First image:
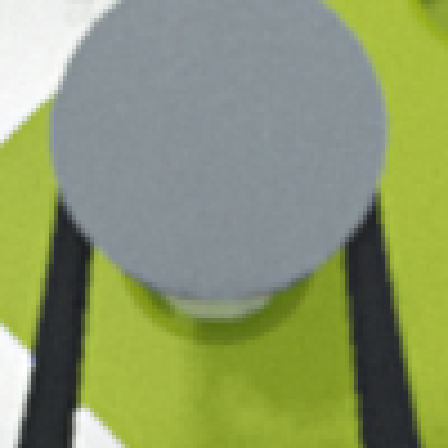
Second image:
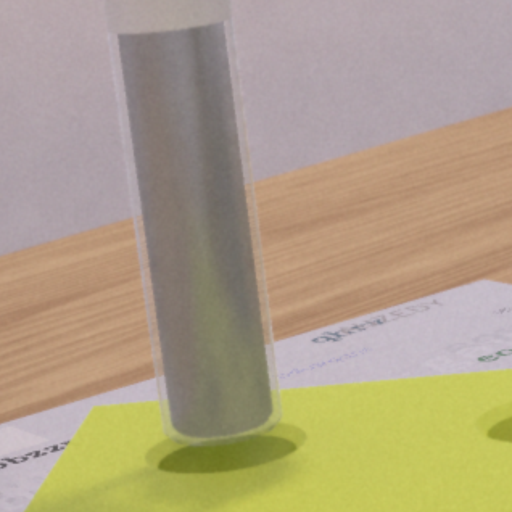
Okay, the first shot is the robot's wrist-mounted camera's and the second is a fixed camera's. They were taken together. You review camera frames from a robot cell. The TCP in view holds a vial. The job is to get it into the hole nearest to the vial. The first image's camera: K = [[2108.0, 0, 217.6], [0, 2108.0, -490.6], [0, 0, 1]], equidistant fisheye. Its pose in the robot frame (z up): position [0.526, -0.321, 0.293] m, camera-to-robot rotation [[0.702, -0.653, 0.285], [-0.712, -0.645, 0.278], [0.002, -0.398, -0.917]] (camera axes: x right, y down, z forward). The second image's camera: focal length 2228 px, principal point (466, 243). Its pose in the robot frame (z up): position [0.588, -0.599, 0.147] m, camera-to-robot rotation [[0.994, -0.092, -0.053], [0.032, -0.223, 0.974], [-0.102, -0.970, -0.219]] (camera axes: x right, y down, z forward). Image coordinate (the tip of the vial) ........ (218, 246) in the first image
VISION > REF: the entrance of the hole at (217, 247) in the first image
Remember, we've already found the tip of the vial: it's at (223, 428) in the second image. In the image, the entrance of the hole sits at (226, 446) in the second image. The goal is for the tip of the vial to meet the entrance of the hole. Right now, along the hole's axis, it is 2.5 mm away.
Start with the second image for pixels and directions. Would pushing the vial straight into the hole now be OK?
Yes. It's lined up and straight, so guide it straight in.
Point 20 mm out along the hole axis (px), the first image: (218, 235)
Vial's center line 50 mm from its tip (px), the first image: (218, 211)
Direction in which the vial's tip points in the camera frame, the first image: [0.00, 0.40, 0.92]
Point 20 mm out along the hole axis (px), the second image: (207, 304)
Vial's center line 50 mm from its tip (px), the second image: (175, 63)
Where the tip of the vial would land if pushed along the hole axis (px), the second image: (226, 446)
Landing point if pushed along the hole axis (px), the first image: (218, 247)
